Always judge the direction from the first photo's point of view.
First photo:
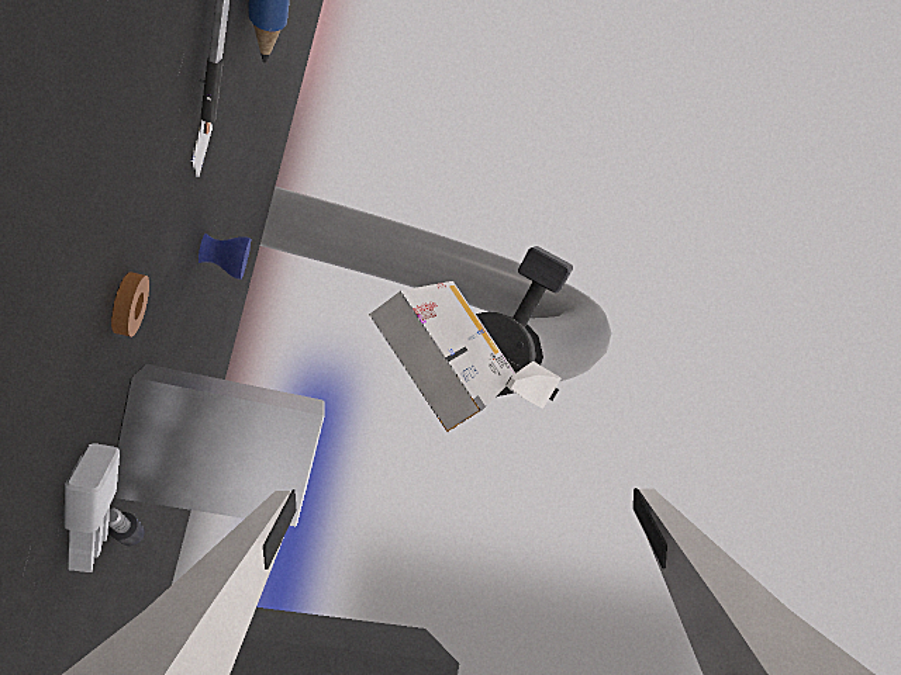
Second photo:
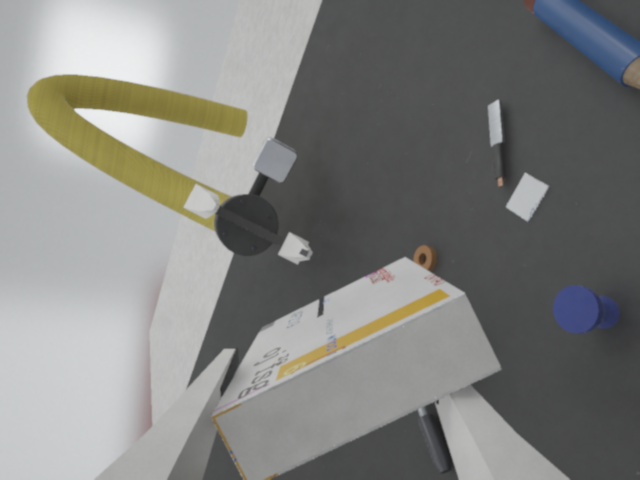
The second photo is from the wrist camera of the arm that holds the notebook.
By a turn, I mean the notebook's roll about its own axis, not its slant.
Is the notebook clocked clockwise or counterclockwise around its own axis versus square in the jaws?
Clockwise
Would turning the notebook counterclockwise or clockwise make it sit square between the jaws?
Counterclockwise
